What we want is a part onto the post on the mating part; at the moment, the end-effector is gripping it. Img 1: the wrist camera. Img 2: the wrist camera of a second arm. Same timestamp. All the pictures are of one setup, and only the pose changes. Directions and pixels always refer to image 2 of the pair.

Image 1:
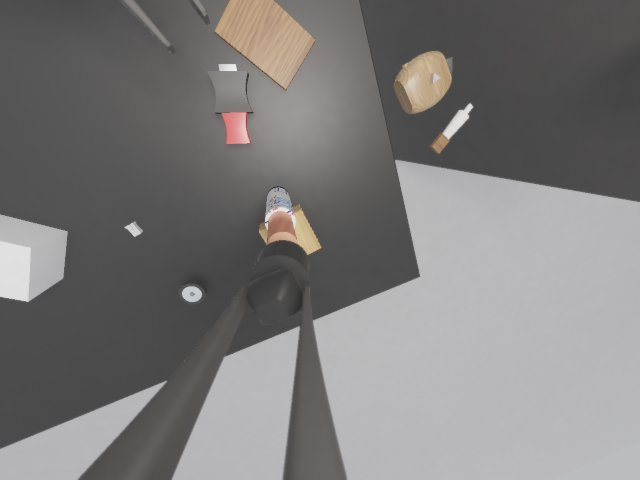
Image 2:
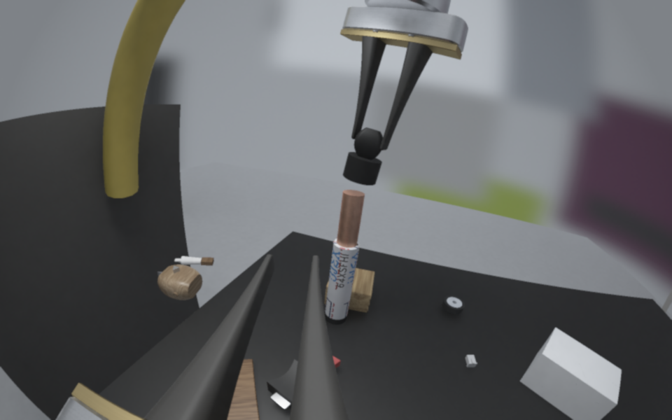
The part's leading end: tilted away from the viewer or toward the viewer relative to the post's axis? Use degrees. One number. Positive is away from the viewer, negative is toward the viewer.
4.1
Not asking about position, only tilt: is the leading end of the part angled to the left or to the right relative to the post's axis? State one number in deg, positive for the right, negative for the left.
-7.6

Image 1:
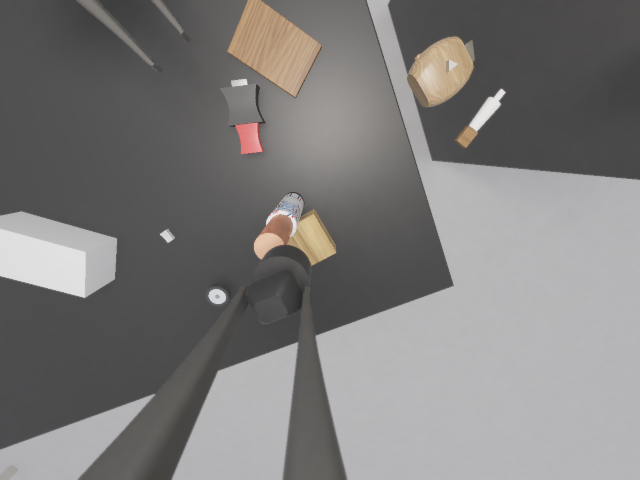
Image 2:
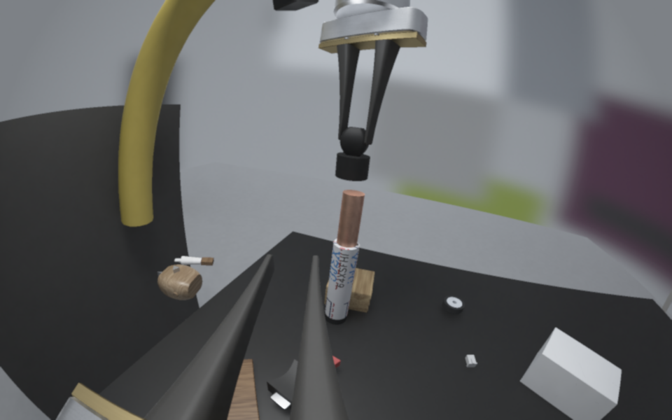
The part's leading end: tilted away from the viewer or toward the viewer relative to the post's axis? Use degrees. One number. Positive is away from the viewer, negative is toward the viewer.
3.2
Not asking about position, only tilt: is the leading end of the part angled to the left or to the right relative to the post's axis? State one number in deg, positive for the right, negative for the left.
1.5
